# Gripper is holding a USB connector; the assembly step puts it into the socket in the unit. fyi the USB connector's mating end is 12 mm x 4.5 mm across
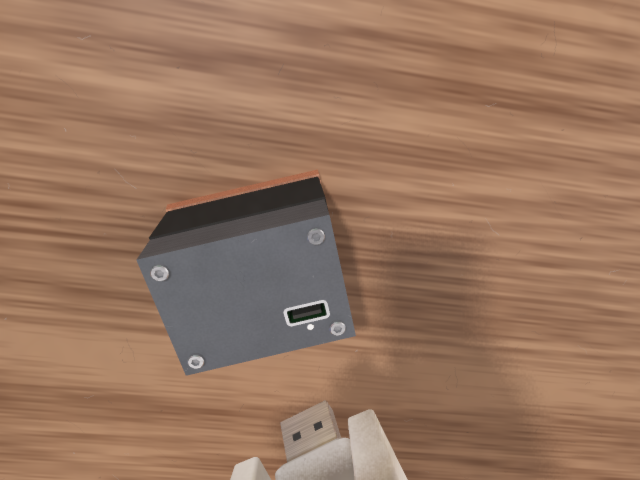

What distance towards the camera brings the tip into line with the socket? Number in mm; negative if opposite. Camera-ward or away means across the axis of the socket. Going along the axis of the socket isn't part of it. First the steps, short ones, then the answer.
Tip at (306, 415), socket at (306, 313)
Gap along the axis ≈ 44.8 mm
Pushed straight in, it lands at (297, 312)
Its miss has a component of 1.3 px closer to the camera
Scale that way ≈ 2.6 px/mm
Offset = 1.3 / 2.6 = 0.5 mm
=> -0.5
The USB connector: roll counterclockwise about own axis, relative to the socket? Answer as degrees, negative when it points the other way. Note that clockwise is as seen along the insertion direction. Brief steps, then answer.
Across its tip, its midline runs from (283, 426) to (329, 404)
Matched to the socket, that would run from (281, 423) to (330, 407)
So it's rolled about 12° counterclockwise
=> 12
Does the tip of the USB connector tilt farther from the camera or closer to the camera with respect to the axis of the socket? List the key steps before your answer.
If it were straight, the USB connector would be seen about 45° from end-on
It's seen about 52° from end-on
Its tail end leans 52 - 45 = 7° farther from the camera, so its tip points closer to the camera
=> Closer
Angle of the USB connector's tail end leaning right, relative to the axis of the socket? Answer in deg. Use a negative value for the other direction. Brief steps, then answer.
Tip at (306, 415)
10 mm back along its center line: (315, 453)
If it were straight, that would be at (309, 451)
The difference has a component of 5.8 px right
At about 4.67 px/mm, that's 5.8 / 4.67 = 1.2 mm
Its tail end leans asin(1.2 / 10) = 7° that way, so its tip points left
=> 7
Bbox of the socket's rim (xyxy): [286, 302, 327, 324]
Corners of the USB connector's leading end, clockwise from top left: (279, 421), (325, 399), (332, 409), (287, 432)
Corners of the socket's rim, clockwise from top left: (286, 311), (323, 302), (327, 315), (290, 324)
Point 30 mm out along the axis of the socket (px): (314, 373)
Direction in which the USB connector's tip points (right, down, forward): [-0.22, -0.47, 0.85]
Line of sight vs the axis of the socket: 32°
